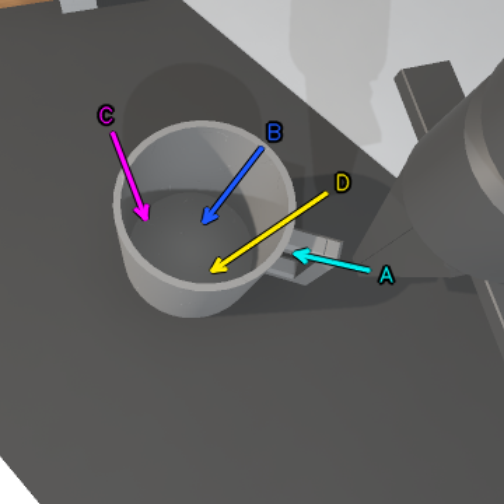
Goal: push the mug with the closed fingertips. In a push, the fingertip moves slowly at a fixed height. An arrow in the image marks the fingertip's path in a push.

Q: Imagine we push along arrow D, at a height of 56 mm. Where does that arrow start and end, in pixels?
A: From (326, 193) to (213, 270)

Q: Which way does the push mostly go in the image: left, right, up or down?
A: left

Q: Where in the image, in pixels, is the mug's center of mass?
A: (204, 237)

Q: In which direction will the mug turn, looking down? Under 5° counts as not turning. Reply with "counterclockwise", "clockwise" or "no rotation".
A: clockwise
